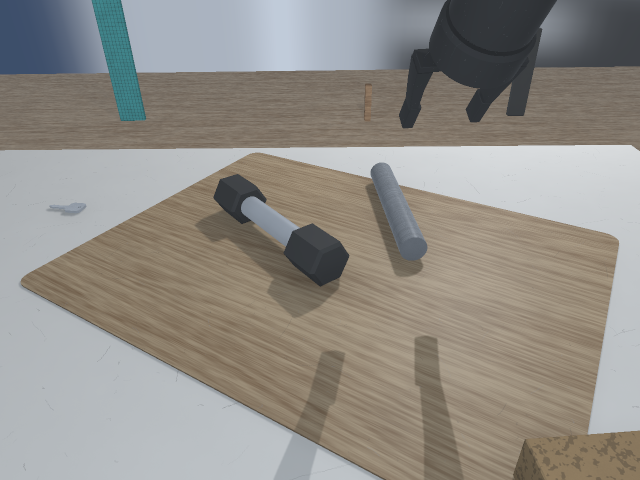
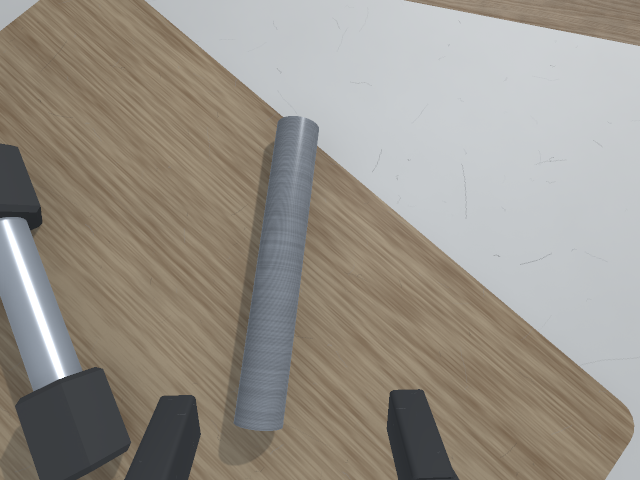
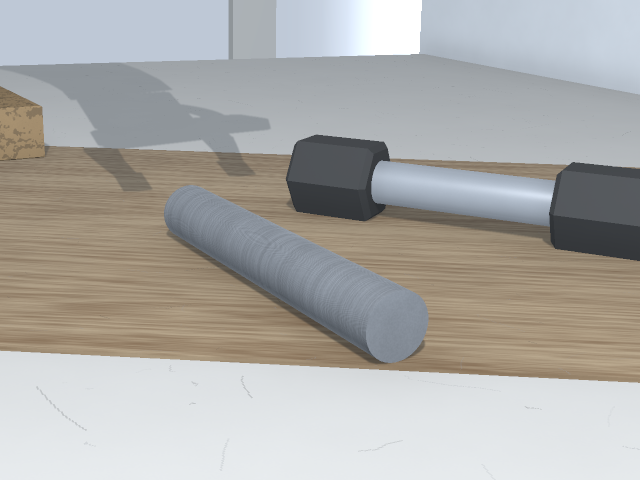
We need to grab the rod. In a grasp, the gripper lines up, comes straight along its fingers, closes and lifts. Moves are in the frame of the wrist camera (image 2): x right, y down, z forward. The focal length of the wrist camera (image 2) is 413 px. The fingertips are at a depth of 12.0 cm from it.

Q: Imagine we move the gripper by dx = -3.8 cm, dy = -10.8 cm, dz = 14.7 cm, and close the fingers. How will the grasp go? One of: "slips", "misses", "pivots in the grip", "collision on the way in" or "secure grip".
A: collision on the way in

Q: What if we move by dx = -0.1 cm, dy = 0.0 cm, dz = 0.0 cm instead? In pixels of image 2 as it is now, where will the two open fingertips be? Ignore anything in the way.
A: (193, 415) and (382, 410)

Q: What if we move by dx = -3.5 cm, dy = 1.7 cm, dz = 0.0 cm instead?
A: (76, 473) and (267, 467)

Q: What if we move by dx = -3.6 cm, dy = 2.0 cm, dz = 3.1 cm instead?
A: (125, 433) and (277, 429)

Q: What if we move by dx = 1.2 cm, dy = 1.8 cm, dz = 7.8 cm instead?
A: (272, 383) and (386, 380)

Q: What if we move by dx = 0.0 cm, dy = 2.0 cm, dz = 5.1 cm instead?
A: (235, 410) and (367, 407)

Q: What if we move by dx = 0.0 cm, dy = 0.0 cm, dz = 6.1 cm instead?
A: (239, 356) and (365, 353)

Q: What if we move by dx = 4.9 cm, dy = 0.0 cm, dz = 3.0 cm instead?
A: (358, 380) and (508, 376)
